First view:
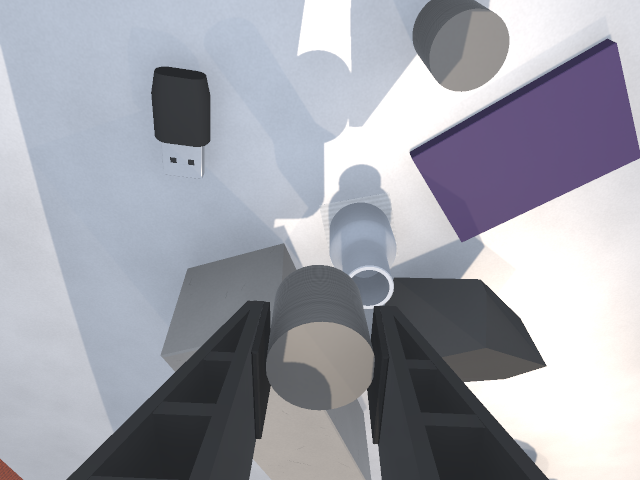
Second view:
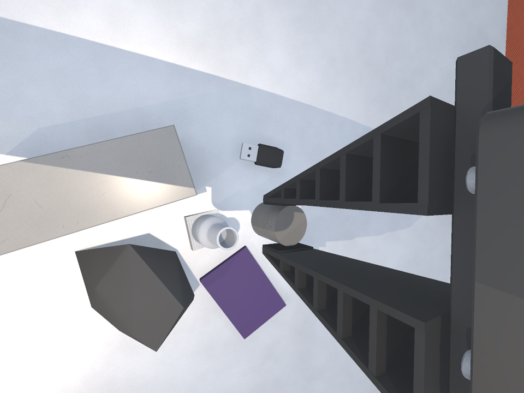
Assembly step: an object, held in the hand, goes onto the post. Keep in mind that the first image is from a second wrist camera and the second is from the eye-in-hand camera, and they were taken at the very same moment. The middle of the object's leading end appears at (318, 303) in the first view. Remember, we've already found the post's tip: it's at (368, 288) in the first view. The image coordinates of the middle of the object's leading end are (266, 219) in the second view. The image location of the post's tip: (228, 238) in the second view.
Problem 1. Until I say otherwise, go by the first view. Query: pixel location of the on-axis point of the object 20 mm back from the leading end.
(320, 364)

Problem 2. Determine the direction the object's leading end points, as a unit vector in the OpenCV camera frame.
[-0.02, -0.39, 0.92]

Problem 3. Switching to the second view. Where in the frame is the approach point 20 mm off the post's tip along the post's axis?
(242, 245)

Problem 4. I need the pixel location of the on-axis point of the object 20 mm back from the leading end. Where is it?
(290, 225)

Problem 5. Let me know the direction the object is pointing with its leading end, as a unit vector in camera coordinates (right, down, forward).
[-0.52, -0.07, 0.85]

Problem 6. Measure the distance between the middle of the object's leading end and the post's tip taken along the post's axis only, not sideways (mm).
25 mm

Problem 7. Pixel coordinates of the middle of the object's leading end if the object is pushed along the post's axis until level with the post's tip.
(244, 215)

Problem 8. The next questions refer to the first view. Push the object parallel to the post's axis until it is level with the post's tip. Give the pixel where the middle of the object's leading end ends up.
(320, 251)

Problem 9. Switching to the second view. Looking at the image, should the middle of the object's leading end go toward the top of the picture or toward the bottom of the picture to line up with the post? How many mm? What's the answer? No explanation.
Down, 16 mm

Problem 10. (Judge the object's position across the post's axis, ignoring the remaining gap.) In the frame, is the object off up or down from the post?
up

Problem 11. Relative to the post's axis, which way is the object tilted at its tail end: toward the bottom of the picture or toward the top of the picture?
Down

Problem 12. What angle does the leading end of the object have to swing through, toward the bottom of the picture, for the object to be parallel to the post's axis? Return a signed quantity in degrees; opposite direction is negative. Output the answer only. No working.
2

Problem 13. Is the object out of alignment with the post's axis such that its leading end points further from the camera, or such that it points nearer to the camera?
Nearer

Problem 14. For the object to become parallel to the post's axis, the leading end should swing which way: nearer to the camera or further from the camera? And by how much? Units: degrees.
Further, 2 degrees

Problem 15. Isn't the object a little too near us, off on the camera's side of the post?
No

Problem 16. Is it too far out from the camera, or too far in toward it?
Too far out from the camera, 6 mm.

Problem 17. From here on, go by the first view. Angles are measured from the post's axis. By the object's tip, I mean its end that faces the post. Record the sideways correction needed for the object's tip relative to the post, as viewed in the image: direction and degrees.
Right, 3°

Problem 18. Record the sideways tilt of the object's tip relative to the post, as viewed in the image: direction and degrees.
Left, 3°
